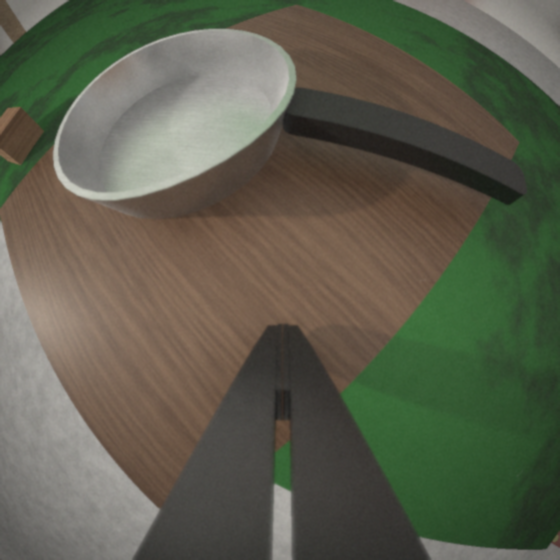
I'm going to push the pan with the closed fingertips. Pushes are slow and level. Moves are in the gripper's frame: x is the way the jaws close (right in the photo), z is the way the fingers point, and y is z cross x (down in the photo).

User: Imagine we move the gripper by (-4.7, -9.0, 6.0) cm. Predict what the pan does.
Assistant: It slides along with almost no turn.

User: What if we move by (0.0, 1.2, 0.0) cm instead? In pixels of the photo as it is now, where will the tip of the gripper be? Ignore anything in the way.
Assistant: (282, 361)

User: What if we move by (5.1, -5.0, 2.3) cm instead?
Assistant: (394, 212)
